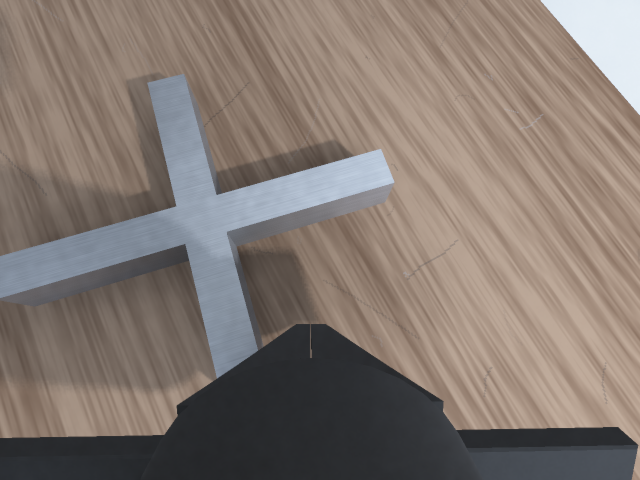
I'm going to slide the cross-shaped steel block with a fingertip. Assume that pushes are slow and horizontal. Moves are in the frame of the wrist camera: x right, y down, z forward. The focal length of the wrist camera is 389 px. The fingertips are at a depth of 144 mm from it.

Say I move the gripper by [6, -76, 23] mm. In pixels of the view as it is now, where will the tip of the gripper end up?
[325, 144]

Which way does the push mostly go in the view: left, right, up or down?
up

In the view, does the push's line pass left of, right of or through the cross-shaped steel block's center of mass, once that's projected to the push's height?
Right of it

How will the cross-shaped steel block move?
It slides, and turns counterclockwise by about 20° (seen from above).
